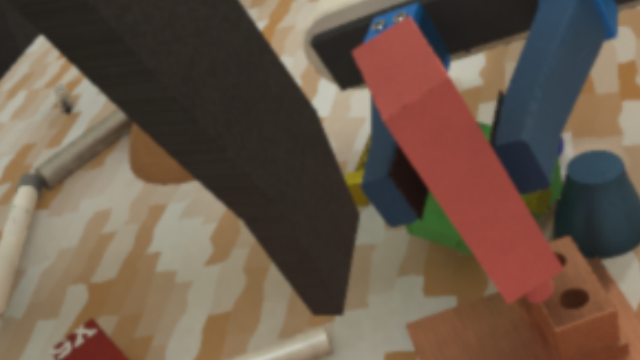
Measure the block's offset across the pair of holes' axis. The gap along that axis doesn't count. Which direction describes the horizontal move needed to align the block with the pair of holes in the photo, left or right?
Right

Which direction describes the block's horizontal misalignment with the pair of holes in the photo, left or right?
Left

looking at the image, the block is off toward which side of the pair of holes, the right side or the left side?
the left side

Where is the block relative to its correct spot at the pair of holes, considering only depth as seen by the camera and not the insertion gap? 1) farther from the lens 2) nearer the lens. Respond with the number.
2

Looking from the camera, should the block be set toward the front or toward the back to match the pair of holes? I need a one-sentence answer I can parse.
It should be set toward the back.

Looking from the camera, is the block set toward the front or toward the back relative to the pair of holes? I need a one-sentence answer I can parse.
It is set toward the front.

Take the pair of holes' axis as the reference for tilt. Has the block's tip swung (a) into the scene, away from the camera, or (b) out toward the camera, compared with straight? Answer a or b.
a

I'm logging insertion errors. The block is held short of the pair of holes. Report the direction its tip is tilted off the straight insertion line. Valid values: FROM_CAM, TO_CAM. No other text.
FROM_CAM

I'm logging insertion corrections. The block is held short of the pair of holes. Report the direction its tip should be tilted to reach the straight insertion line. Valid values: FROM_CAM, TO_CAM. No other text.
TO_CAM

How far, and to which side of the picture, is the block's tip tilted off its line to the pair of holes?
16.3° to the right

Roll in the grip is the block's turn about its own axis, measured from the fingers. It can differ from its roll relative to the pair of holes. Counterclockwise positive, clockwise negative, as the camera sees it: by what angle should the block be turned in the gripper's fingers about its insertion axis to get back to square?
-27.7°
